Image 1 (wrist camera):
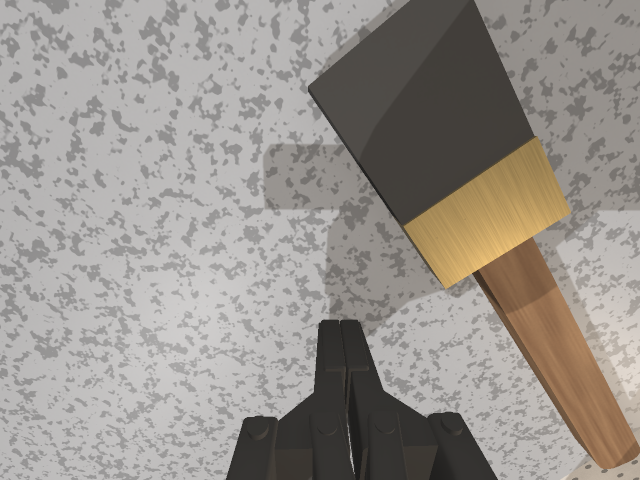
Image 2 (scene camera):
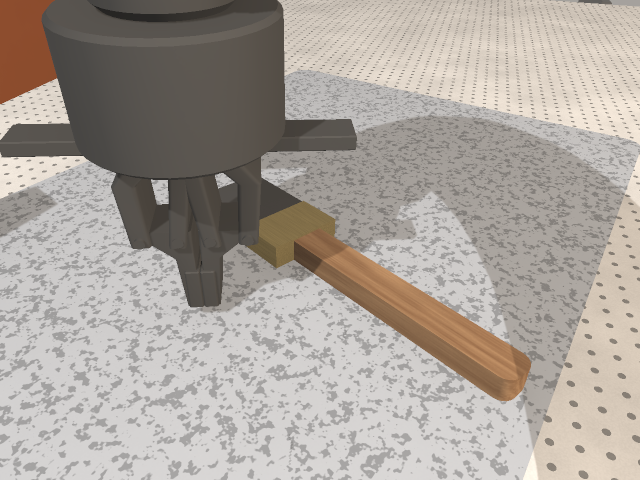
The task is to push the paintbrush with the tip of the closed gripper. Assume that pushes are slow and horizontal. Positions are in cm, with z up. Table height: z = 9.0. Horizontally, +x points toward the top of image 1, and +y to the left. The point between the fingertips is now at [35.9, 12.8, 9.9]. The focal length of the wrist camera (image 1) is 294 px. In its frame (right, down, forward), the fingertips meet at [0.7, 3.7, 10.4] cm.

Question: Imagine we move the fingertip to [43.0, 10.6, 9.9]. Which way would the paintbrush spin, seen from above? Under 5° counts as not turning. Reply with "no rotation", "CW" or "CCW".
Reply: CW

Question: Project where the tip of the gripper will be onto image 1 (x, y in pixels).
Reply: [426, 135]
